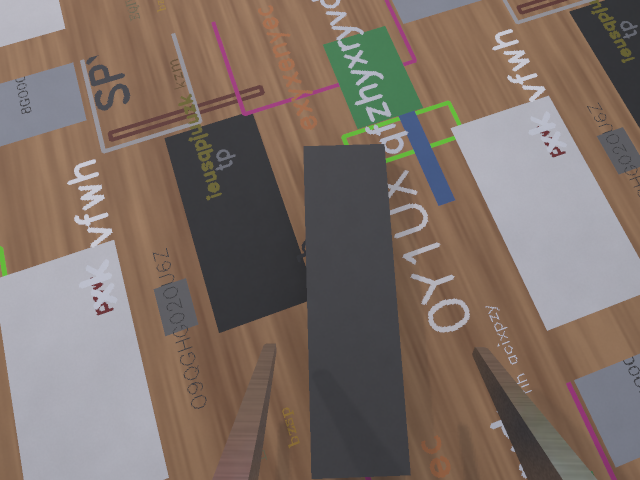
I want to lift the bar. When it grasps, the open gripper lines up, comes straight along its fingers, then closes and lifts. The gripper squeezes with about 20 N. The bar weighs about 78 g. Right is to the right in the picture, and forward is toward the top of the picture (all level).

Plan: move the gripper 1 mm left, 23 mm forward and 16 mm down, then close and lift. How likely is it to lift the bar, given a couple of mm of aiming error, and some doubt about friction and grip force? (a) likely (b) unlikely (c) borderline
c

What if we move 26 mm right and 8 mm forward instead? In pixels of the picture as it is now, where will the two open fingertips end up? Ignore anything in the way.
(344, 326) and (539, 330)

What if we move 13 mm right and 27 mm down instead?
(311, 338) and (472, 340)

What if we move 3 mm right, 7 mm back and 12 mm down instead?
(288, 359) and (468, 362)
